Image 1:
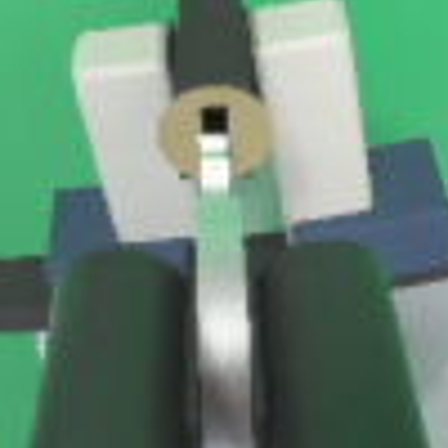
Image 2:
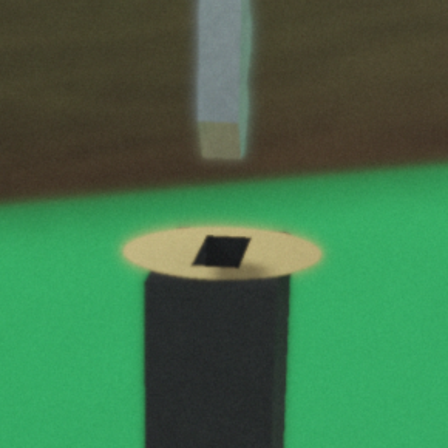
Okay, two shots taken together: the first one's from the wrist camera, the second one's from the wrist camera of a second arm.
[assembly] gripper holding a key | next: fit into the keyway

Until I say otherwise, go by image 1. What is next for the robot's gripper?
Move the key 2.4 mm to the far side. Then push it straight in.
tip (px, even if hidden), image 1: [213, 145]
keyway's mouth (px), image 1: [215, 134]
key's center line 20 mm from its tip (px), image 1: [218, 251]
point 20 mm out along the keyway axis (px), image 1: [219, 233]
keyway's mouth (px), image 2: [222, 251]
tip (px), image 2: [223, 155]
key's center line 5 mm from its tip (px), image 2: [225, 80]
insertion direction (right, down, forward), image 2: [-0.01, 0.89, 0.45]
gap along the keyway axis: 6.1 mm
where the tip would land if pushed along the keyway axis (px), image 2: [222, 242]
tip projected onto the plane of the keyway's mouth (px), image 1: [212, 118]
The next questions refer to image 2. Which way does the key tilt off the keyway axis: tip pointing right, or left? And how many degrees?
0 degrees
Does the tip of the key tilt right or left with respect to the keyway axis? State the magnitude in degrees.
0 degrees
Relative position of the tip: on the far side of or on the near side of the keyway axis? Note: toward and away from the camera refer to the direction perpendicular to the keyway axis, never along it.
far side
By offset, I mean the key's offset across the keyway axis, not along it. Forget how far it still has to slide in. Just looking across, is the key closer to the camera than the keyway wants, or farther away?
farther away
